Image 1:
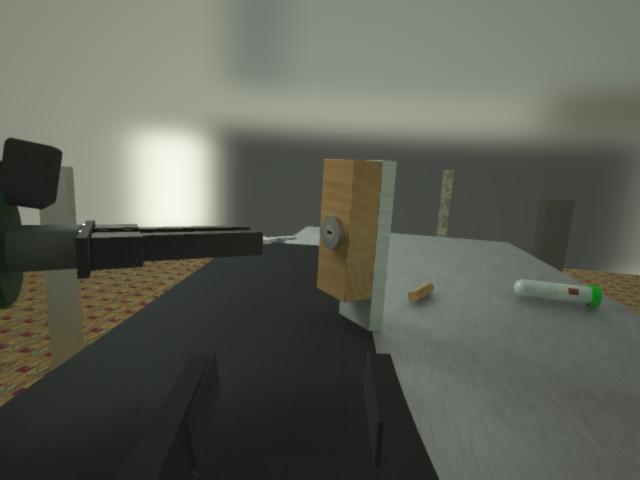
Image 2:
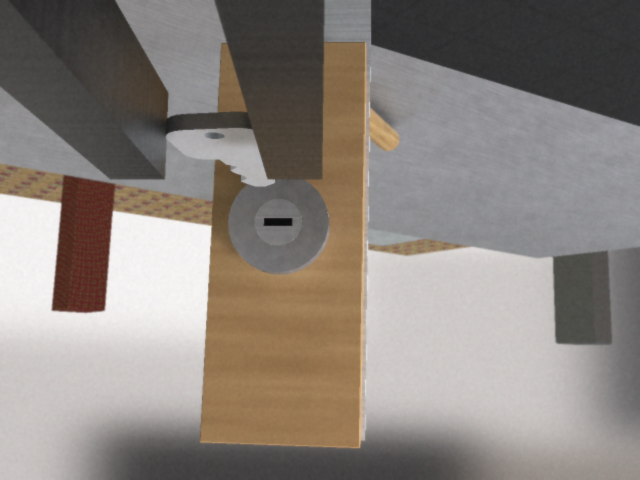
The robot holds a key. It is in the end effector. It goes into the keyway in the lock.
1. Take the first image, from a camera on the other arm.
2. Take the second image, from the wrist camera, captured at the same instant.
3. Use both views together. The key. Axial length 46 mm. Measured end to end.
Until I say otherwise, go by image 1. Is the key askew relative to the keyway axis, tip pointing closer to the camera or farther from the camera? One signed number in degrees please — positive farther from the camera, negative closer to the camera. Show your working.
If it were straight, the key would be seen about 62° from end-on
It's seen about 58° from end-on
Its tail end leans 62 - 58 = 4° closer to the camera, so its tip points farther from the camera
Answer: 4
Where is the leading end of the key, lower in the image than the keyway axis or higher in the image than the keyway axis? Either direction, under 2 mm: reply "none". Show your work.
Tip at (295, 237), keyway at (329, 232)
Gap along the axis ≈ 35.1 mm
Pushed straight in, it lands at (329, 236)
Its miss has a component of 3.6 px down in the image
Scale that way ≈ 1.09 px/mm
Offset = 3.6 / 1.09 = 3.3 mm
Answer: lower
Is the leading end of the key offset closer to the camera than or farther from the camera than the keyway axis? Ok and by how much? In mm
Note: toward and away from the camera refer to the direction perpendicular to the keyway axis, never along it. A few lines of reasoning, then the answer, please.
Image 1: tip at (295, 237), keyway at (329, 232)
Image 2: tip at (260, 182), keyway at (278, 222)
Let g be the gap along the axis, d the offset away from image 1's camera, and s the offset downward in image 1
s ≈ 3.3 mm
In image 1 it looks 29.6 mm out along the axis: 0.83 g + 0.55 d = 29.6
In image 2 it looks 2.0 mm across the axis (right is positive): 0.91 d + 0.41 s = 2.0
Solving: g = 35.2 mm, d = 0.7 mm
Answer: farther, 0.7 mm
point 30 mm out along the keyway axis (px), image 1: (300, 233)
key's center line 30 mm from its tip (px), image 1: (264, 239)
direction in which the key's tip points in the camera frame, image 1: [0.81, -0.06, 0.58]
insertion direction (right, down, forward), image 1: [0.85, -0.05, 0.53]
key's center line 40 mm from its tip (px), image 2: (217, 131)
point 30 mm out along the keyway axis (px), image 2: (263, 199)
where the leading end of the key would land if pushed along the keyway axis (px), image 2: (278, 211)
